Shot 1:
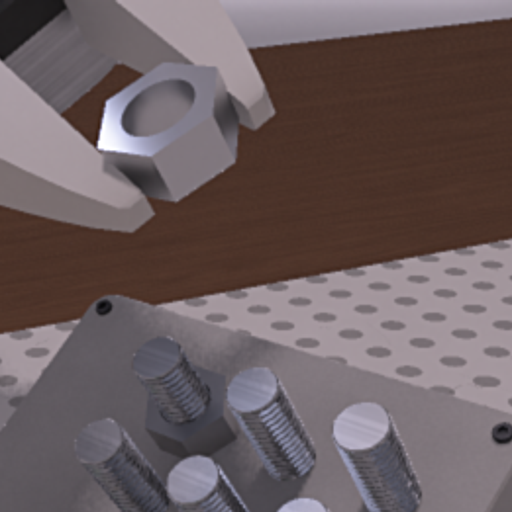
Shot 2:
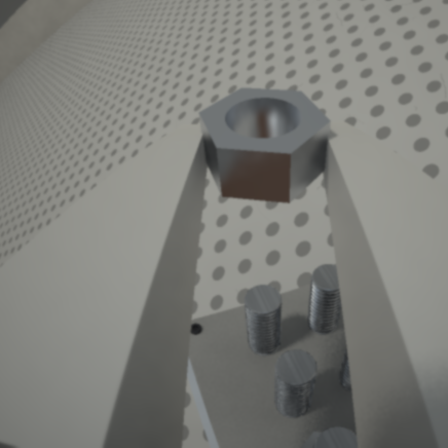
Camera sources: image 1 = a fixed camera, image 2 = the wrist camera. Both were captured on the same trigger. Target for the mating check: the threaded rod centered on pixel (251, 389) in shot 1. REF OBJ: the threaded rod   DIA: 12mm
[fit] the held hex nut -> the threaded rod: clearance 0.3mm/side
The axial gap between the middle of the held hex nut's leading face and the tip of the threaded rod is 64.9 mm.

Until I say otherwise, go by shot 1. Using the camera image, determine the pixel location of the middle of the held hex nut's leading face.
(182, 155)

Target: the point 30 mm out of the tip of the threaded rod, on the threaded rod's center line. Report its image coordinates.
(201, 299)

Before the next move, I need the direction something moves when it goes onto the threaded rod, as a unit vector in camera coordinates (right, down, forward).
[0.41, 0.51, 0.75]

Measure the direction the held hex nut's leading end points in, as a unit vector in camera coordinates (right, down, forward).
[0.43, 0.54, 0.73]

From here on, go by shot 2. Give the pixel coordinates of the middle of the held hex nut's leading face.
(264, 165)

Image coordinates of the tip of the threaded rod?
(296, 366)

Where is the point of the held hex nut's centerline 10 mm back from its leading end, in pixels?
(263, 117)

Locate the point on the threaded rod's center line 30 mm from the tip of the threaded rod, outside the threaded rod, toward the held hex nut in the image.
(301, 306)

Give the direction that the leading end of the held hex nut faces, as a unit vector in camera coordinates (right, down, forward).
[0.02, 0.82, 0.57]

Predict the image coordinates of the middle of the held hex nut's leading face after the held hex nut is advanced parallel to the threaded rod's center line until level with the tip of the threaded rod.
(268, 348)

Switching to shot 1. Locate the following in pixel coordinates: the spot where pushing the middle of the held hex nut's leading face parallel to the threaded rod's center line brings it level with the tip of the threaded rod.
(297, 380)

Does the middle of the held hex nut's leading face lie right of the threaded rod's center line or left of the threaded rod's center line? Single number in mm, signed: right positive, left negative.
9

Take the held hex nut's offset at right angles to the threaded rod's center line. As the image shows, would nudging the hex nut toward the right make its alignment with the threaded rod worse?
Yes

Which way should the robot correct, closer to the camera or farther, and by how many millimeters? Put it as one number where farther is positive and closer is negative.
+4 mm

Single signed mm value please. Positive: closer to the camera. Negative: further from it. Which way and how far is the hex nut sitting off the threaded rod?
4
